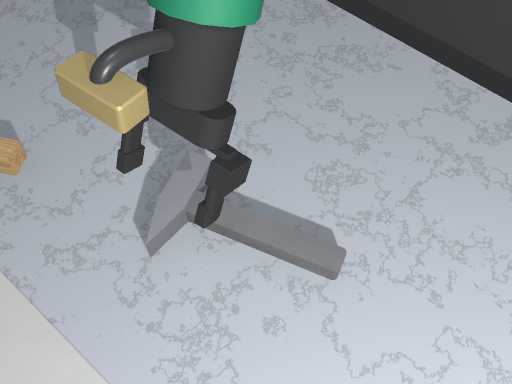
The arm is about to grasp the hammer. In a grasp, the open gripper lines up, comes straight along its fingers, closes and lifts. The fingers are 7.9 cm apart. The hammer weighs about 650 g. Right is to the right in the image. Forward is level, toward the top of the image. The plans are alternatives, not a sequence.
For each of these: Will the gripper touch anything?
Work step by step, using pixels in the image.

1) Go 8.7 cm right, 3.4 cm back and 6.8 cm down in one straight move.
Path of the gripper's tip: (166, 192) to (265, 258)
Height above the table: 8.2 cm to 1.4 cm
After 9.6 cm, a finger hits the hammer at (222, 219).
Answer: Yes

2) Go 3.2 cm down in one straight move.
Path of the gripper's tip: (166, 192) to (172, 209)
Height above the table: 8.2 cm to 5.0 cm
Nothing is in the way.
Answer: No
